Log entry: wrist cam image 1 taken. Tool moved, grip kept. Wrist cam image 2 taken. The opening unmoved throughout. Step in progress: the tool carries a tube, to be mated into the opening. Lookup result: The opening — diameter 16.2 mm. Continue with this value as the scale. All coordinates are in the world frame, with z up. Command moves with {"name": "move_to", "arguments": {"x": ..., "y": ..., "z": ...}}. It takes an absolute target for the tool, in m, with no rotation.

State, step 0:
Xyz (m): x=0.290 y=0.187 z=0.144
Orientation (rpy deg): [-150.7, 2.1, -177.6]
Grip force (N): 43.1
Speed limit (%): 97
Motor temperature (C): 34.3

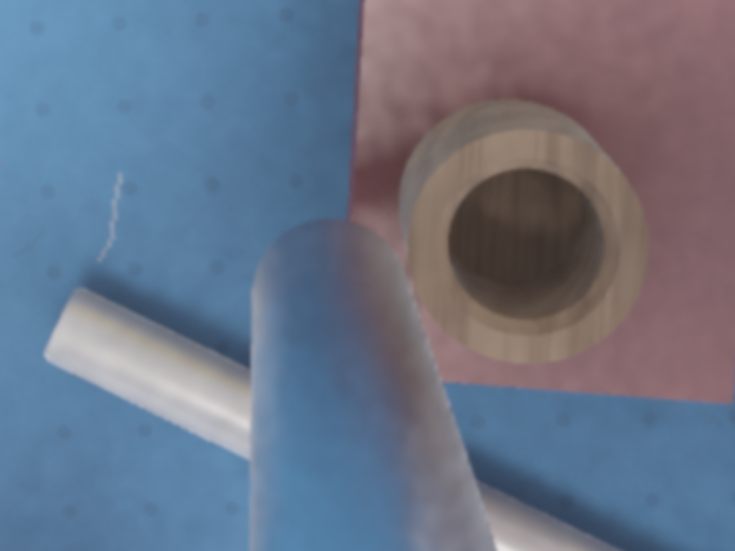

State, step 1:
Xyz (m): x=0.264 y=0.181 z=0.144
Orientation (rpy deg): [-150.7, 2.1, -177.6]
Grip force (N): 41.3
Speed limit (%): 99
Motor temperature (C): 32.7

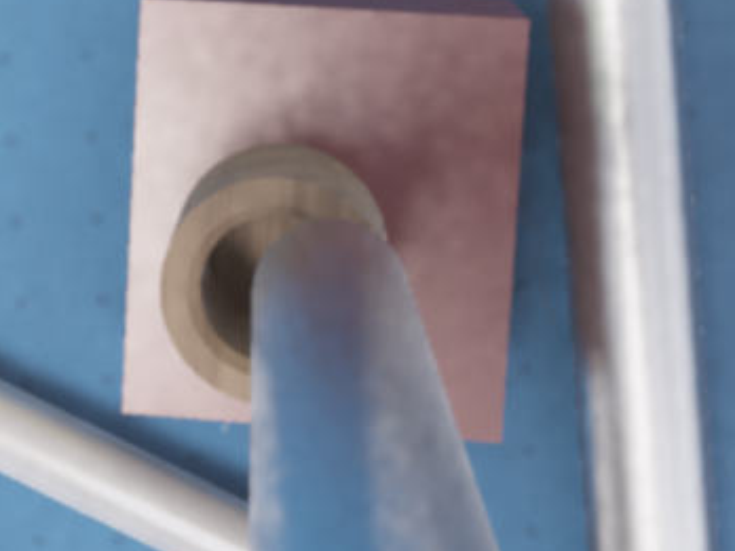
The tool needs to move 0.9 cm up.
{"name": "move_to", "arguments": {"x": 0.264, "y": 0.181, "z": 0.153}}

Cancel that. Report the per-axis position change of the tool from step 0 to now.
x=-0.026 y=-0.006 z=0.000

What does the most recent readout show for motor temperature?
32.7 C
